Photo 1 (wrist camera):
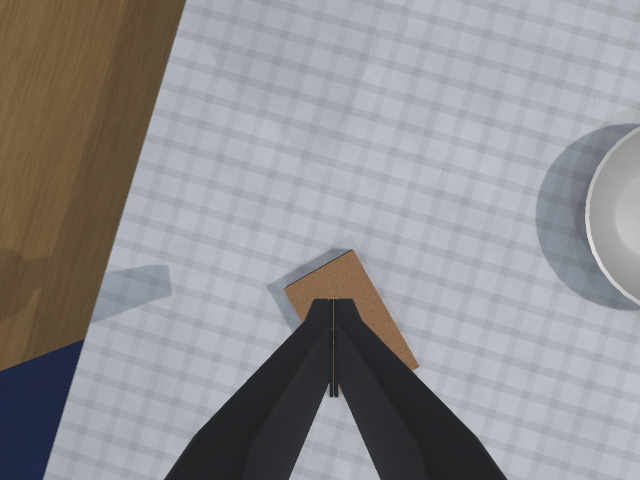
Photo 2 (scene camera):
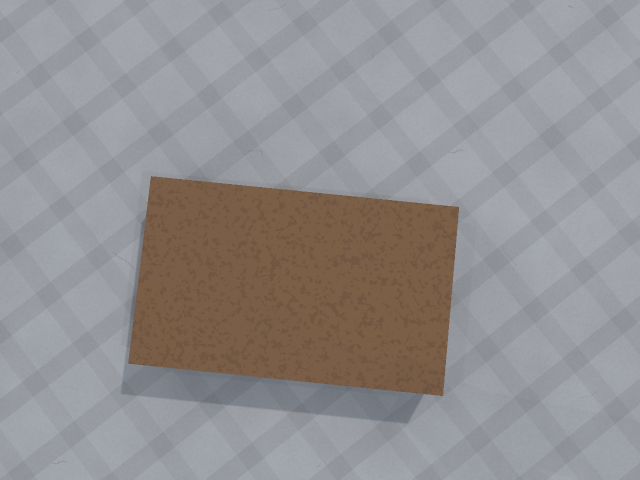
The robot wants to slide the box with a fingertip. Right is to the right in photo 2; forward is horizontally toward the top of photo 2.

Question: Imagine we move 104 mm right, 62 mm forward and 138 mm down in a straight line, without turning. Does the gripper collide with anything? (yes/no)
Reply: no
